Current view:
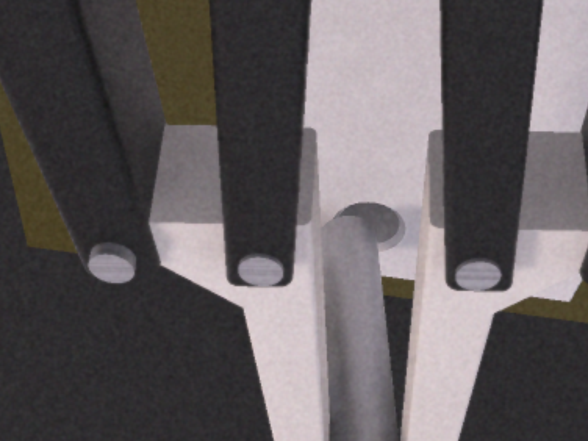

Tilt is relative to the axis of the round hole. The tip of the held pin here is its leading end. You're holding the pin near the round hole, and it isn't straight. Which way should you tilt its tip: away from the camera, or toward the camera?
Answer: toward

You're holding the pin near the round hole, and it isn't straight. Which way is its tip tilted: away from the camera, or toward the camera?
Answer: away

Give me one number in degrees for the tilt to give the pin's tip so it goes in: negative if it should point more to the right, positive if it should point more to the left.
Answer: -6°

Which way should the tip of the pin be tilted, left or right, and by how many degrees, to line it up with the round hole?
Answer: Right, 6 degrees
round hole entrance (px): x=368, y=228
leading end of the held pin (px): x=347, y=238
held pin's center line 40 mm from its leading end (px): x=360, y=404
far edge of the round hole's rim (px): x=366, y=248
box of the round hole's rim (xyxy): [337, 206, 399, 248]
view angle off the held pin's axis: 42°
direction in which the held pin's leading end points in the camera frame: [-0.06, -0.82, 0.57]
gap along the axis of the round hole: 2 mm
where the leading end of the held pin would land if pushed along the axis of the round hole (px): x=347, y=229
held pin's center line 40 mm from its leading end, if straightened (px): x=334, y=420
